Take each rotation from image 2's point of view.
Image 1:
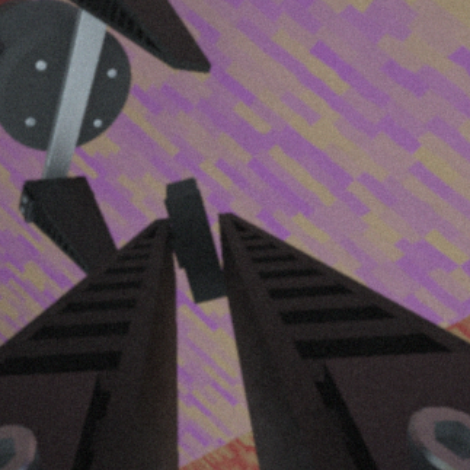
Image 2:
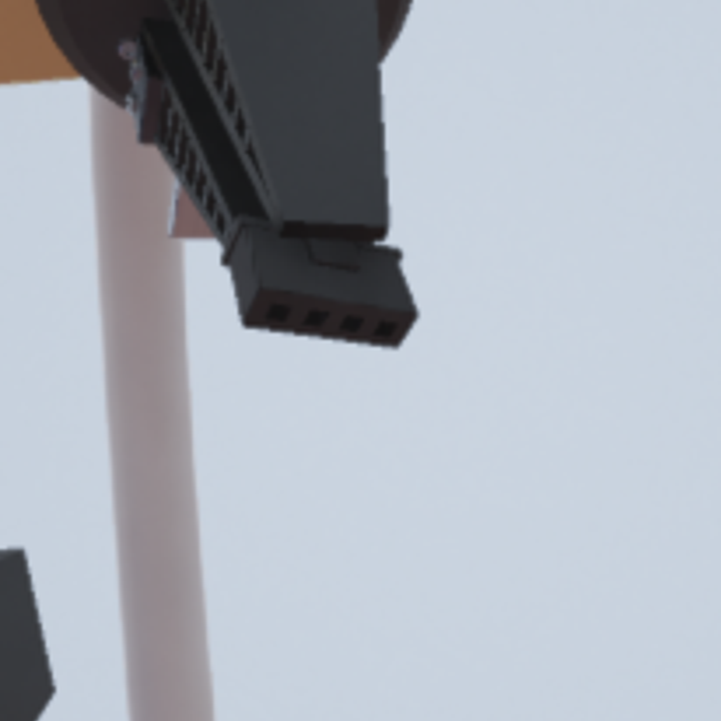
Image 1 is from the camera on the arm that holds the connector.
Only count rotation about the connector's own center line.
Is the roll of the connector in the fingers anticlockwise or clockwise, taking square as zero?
Clockwise

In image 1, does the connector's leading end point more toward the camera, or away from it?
Away
